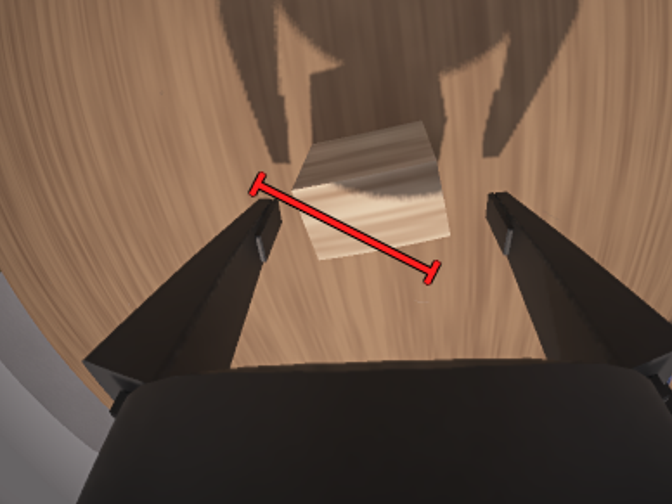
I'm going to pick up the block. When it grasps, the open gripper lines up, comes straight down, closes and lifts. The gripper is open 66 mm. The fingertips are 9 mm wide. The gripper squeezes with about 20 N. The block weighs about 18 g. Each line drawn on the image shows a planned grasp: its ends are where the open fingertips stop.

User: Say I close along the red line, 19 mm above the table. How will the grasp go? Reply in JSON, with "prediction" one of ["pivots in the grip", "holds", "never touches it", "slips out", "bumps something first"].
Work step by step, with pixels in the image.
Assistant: Open fingertips: [257, 184] and [432, 272]
Way in: clear.
The fingers overlap it by 14 mm from their tips.
They meet a corner or a slope.
That's too steep for friction to hold.
Answer: {"prediction": "slips out"}
